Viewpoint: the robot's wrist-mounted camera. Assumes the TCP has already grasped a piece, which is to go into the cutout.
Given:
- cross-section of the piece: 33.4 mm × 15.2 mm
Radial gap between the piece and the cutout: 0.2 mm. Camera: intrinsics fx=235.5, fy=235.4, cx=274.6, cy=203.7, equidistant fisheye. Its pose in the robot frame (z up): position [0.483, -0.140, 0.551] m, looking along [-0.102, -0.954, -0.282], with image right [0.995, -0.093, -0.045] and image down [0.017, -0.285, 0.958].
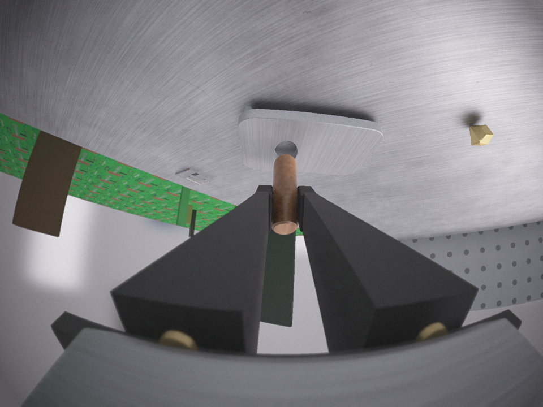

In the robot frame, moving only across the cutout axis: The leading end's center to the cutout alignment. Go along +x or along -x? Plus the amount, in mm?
0.1 mm +x
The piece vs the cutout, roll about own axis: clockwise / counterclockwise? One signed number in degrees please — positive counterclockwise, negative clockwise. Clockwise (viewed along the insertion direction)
3
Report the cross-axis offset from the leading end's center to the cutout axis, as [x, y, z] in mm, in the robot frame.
[0.1, -0.1, 0.0]
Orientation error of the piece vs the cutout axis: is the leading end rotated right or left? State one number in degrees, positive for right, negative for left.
-1
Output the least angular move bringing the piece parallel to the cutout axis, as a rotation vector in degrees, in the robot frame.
[2, -1, 0]
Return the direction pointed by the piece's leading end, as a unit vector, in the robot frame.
[-0.03, -0.03, -1.00]
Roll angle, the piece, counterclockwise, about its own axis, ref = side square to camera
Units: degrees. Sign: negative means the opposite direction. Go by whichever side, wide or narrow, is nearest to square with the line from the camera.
-2
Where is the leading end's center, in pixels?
x=285, y=165
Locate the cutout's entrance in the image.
x=285, y=153
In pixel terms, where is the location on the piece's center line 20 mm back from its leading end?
x=284, y=194
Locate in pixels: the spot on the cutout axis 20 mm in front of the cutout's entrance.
x=284, y=181
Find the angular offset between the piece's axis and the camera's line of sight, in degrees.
62
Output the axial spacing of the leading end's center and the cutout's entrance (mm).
9.0
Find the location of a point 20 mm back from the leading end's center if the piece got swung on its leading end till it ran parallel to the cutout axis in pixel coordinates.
x=284, y=194
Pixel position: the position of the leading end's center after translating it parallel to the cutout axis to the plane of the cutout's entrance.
x=285, y=153
